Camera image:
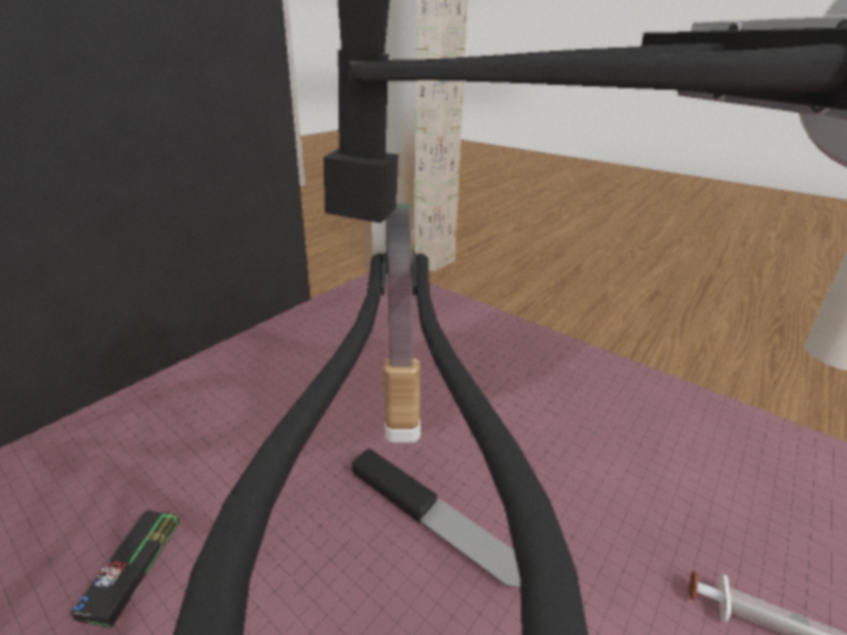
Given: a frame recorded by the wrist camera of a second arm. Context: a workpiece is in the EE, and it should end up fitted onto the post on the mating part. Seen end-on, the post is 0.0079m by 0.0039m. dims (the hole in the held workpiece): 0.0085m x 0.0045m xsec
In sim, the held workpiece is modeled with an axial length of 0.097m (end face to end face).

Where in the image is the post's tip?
(398, 205)

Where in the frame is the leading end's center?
(361, 210)

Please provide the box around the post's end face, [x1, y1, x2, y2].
[384, 203, 412, 207]

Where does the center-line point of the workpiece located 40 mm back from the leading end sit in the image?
(362, 50)

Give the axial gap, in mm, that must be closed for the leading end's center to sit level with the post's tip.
0.9 mm

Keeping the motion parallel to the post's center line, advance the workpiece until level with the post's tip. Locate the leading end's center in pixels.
(361, 214)

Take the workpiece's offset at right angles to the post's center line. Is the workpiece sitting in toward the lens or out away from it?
in

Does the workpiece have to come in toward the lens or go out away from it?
out

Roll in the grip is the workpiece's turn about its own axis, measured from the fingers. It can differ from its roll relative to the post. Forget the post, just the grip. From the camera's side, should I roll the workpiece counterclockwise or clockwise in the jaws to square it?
counterclockwise

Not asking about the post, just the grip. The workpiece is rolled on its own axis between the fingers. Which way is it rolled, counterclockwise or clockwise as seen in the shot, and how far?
Clockwise, 30.7°

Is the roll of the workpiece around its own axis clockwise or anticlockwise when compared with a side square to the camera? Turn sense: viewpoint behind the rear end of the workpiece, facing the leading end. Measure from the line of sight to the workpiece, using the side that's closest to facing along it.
Clockwise

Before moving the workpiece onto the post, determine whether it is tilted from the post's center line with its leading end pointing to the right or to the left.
Left

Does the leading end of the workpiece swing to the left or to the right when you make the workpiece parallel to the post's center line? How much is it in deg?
Right, 3.5°

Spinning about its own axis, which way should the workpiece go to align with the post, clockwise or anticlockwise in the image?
It should go anticlockwise.

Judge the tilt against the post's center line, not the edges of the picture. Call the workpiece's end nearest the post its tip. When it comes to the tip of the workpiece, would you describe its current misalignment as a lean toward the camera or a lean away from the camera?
Away
